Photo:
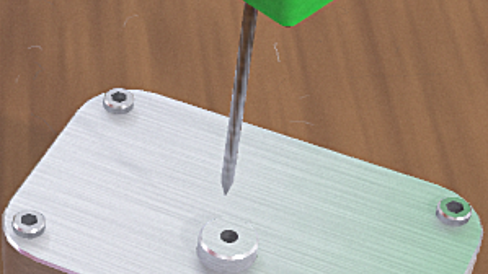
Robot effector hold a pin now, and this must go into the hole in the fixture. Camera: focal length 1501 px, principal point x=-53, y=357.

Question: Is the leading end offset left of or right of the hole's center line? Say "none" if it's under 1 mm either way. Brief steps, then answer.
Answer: Leading end at x=225, y=194, hole at x=229, y=236
Gap along the axis ≈ 6.8 mm
Pushed straight in, it lands at x=220, y=228
Its miss has a component of 9.6 px left
Scale that way ≈ 6.95 px/mm
Offset = 9.6 / 6.95 = 1.4 mm
So: left

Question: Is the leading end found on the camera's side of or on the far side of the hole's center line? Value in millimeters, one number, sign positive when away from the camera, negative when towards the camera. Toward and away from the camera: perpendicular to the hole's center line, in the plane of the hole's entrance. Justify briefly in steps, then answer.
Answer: Leading end at x=225, y=194, hole at x=229, y=236
Gap along the axis ≈ 6.8 mm
Pushed straight in, it lands at x=220, y=228
Its miss has a component of 6.8 px away from the camera
Scale that way ≈ 4.87 px/mm
Offset = 6.8 / 4.87 = 1.4 mm
So: 1.4
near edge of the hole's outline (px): x=228, y=242
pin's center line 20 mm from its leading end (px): x=240, y=85
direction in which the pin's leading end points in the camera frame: [0.04, 0.65, 0.76]
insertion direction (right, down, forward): [0.04, 0.64, 0.77]
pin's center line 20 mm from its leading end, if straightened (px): x=240, y=86
